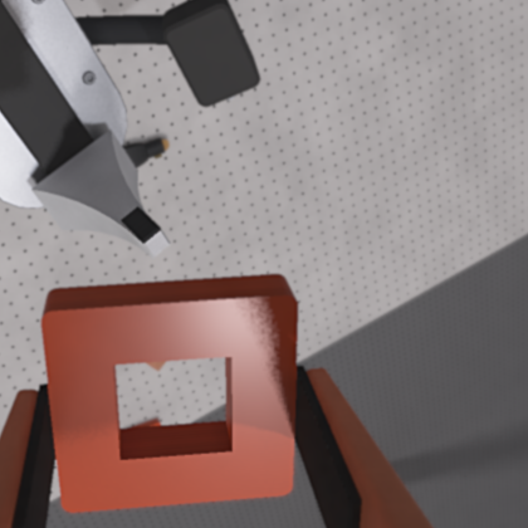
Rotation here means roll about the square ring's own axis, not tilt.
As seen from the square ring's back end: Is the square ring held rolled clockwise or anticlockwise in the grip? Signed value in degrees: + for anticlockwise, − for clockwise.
0
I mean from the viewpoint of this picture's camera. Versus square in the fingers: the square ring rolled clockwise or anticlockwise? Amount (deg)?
0°
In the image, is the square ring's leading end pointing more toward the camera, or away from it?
away
